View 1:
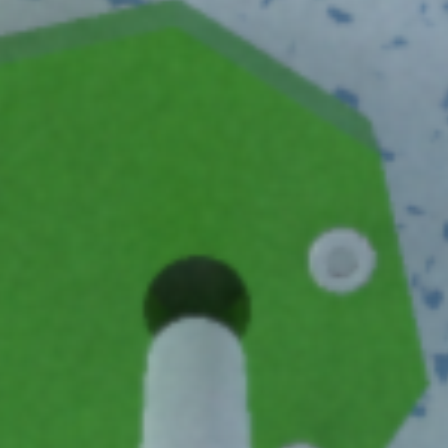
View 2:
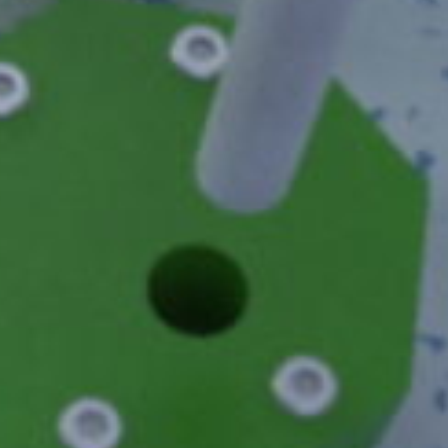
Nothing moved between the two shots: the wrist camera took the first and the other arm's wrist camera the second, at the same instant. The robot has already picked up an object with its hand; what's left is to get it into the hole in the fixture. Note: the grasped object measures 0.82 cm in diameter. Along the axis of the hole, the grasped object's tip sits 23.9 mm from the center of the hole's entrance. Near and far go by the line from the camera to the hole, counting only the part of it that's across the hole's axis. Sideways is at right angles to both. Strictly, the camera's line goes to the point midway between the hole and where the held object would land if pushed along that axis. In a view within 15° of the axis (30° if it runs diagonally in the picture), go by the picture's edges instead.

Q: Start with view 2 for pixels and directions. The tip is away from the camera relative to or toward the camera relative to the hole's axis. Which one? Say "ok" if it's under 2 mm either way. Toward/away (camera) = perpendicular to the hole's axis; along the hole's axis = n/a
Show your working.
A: View 2: tip at [243, 170], hole at [197, 290]
View 1: tip at [196, 365], hole at [197, 308]
Let g be the gap along the axis, d the offset away from view 2's camera, and s the offset to the right in view 2
s ≈ 0.5 mm
In view 2 it looks 11.0 mm out along the axis: 0.44 g + 0.9 d = 11.0
In view 1 it looks 4.8 mm out along the axis: 0.23 g - 0.64 d - 0.73 s = 4.8
Solving: g = 23.9 mm, d = 0.5 mm
=> ok
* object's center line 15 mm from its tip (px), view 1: [195, 412]
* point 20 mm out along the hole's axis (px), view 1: [197, 362]
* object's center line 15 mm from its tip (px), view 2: [273, 82]
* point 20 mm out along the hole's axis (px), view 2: [229, 194]
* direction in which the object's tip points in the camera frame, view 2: [0.01, 0.41, 0.91]
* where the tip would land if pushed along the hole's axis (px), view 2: [204, 287]
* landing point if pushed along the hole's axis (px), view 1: [196, 300]
